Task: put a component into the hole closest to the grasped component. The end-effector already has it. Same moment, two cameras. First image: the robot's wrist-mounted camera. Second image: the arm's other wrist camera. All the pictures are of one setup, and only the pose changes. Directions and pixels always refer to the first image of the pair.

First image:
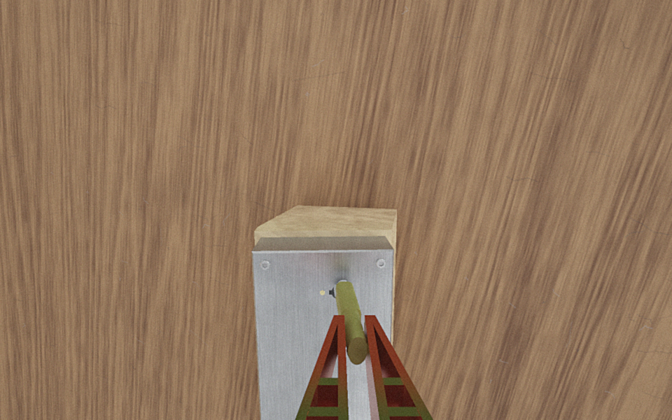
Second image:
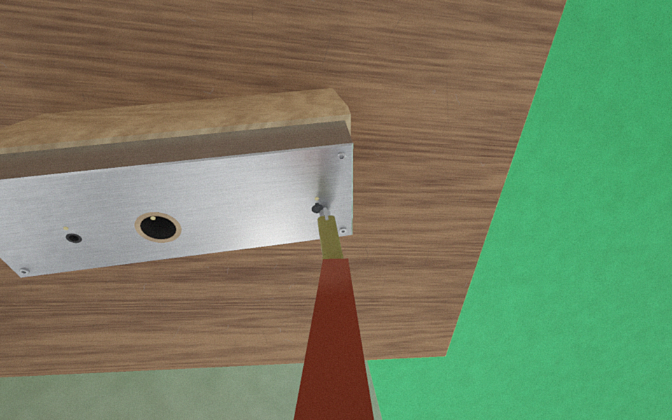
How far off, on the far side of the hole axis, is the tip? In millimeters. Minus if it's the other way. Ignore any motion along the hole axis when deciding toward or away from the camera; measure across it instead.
-3
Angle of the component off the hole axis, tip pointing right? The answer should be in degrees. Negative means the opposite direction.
-2
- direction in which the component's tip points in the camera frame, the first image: [-0.07, -0.19, 0.98]
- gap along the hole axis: 2 mm

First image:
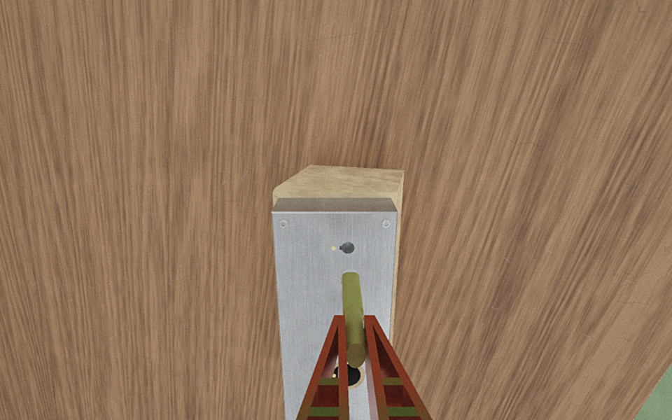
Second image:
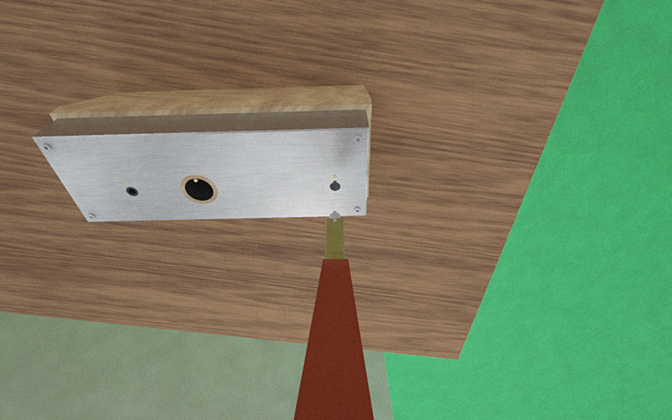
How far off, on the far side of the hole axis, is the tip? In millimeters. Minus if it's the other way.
0
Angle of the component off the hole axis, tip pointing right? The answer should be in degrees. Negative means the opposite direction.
0
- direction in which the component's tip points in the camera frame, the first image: [0.00, -0.33, 0.94]
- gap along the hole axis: 25 mm

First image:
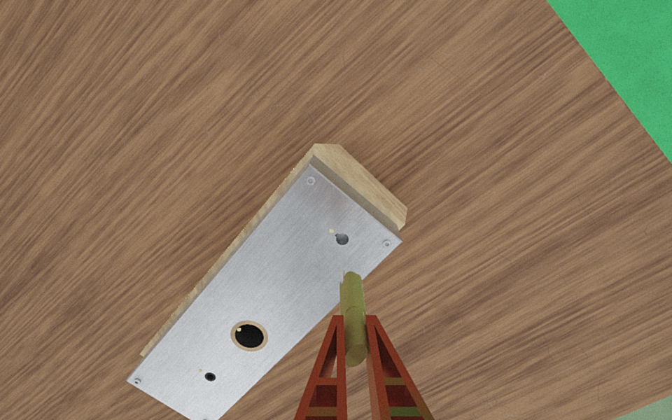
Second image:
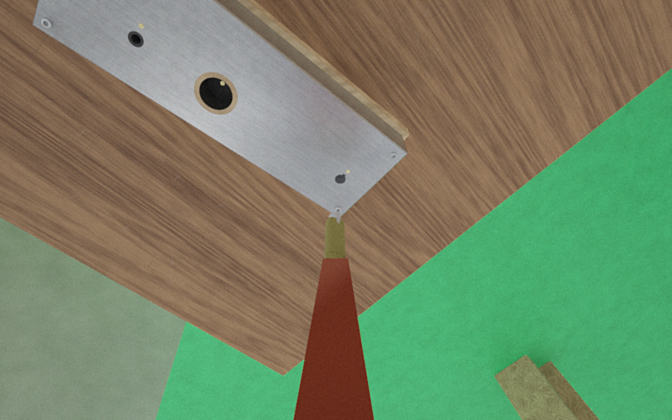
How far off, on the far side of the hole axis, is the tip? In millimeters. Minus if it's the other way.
3
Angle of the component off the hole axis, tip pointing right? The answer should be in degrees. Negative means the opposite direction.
-2
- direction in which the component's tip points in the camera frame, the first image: [0.00, -0.33, 0.94]
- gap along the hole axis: 28 mm
